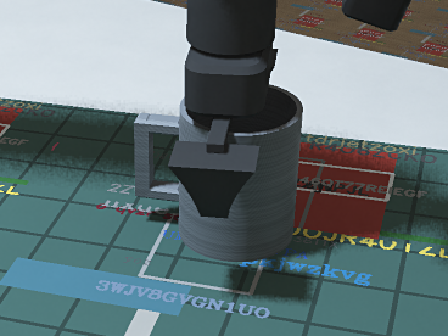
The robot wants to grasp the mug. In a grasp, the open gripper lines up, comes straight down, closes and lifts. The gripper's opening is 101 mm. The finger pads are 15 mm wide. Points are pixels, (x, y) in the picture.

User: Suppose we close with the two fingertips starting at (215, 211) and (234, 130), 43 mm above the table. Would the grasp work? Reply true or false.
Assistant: true
